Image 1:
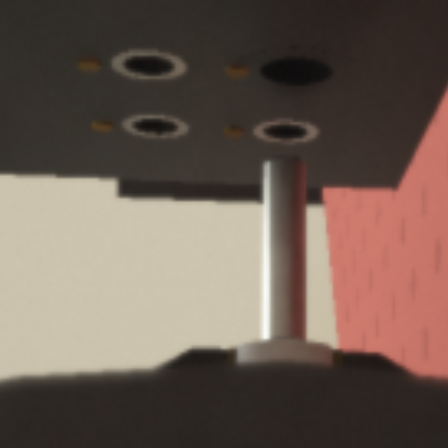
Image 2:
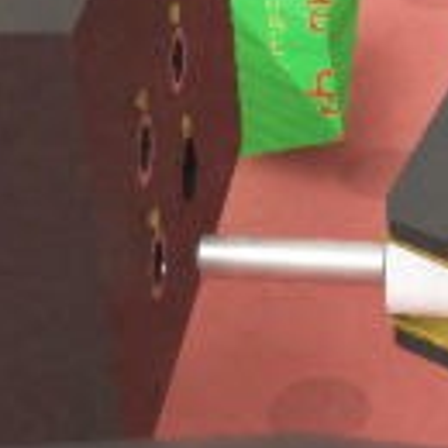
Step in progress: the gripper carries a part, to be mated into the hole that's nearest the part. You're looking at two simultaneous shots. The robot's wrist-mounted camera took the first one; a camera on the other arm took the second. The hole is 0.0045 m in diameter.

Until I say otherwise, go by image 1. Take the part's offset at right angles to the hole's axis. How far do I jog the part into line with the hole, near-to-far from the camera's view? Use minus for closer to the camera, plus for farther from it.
+2 mm

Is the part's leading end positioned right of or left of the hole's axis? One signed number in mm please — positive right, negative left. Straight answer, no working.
0

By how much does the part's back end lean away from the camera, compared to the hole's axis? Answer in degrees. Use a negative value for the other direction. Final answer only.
0

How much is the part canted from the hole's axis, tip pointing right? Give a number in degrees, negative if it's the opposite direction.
-1
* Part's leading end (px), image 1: (285, 159)
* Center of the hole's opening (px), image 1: (285, 131)
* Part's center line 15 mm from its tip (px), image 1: (284, 315)
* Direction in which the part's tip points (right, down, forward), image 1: [0.01, -0.95, 0.32]
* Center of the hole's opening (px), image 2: (157, 264)
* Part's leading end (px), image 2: (196, 255)
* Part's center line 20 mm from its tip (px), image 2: (413, 266)
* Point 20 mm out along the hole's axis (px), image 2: (374, 272)
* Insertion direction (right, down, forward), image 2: [-0.99, -0.02, 0.16]
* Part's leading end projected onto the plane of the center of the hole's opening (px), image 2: (160, 254)
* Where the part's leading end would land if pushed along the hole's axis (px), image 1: (286, 126)
